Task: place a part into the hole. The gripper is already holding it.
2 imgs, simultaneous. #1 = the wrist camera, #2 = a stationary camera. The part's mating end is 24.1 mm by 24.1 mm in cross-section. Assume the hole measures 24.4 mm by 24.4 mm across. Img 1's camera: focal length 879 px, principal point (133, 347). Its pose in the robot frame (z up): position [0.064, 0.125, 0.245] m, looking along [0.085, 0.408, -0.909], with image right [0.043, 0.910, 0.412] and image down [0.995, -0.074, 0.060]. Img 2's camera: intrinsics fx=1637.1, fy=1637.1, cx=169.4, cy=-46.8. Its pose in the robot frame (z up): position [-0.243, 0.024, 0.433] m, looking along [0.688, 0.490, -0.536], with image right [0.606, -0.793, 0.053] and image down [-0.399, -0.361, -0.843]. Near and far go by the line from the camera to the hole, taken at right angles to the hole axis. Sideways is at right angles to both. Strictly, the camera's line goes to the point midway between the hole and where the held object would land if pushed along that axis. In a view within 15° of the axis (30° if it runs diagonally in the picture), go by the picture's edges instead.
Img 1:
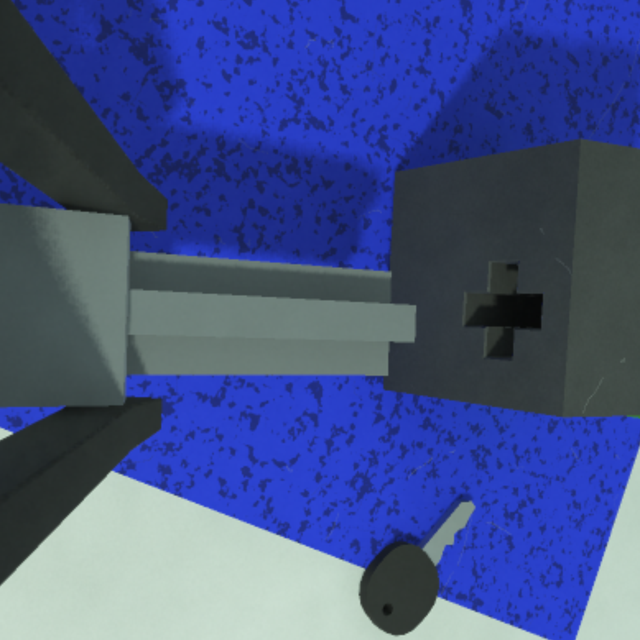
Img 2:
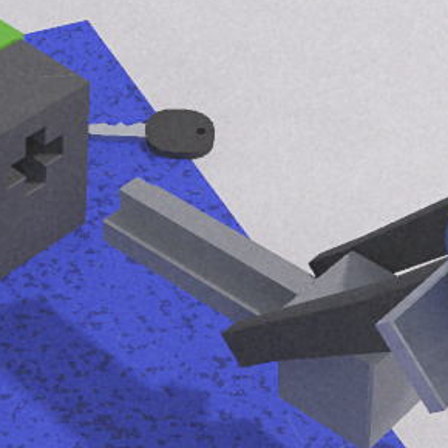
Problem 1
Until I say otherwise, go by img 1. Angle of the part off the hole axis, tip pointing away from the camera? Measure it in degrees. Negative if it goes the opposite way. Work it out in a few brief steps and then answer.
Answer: Tip at (378, 323)
50 mm back along its center line: (200, 316)
If it were straight, that would be at (191, 316)
The difference has a component of 8.2 px nearer to the camera
At about 2.26 px/mm, that's 8.2 / 2.26 = 3.6 mm
Its rear end leans asin(3.6 / 50) = 4° that way, so its tip points further from the camera
So: 4
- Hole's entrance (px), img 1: (500, 310)
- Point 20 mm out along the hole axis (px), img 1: (440, 307)
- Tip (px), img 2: (128, 211)
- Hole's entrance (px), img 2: (35, 161)
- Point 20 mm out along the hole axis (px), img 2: (78, 189)
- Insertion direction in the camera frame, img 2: [-0.73, -0.40, 0.55]
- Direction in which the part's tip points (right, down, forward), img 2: [-0.73, -0.34, 0.59]
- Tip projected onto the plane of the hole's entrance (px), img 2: (46, 156)
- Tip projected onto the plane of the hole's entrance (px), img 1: (497, 328)
